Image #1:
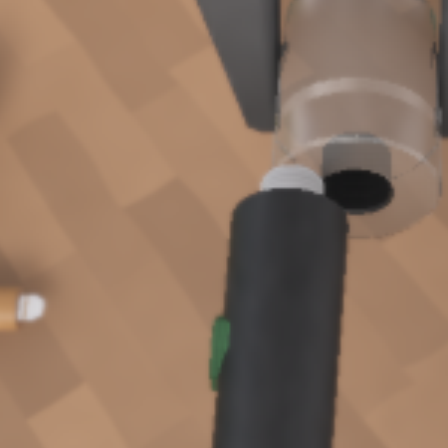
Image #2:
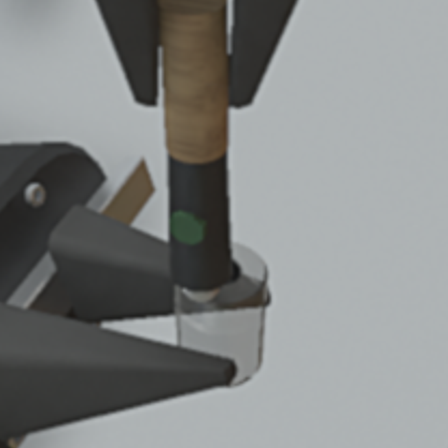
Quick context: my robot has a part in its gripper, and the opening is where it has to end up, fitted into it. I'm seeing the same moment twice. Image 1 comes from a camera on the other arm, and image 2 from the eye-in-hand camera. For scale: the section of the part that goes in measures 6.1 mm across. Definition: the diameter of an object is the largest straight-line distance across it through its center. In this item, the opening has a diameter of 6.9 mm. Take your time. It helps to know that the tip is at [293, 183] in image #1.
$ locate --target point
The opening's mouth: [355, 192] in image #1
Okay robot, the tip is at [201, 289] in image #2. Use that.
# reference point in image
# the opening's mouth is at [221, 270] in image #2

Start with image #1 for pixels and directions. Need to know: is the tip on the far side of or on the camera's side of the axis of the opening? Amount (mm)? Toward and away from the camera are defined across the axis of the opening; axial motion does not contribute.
camera's side, 1 mm
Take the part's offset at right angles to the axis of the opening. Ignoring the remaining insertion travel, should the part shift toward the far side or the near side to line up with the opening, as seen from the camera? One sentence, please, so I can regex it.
It should shift toward the far side.
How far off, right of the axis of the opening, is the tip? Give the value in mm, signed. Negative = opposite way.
-6
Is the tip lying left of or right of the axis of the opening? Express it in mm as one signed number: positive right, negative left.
-6
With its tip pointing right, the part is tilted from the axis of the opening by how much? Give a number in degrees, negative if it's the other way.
0
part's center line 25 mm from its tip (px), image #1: [274, 419]
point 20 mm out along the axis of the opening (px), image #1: [350, 377]
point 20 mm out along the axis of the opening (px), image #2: [223, 185]
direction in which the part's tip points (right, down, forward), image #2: [0.03, 0.85, 0.53]
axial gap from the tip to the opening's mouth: 0 mm
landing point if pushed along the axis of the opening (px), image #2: [201, 290]
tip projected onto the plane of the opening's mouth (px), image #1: [293, 181]
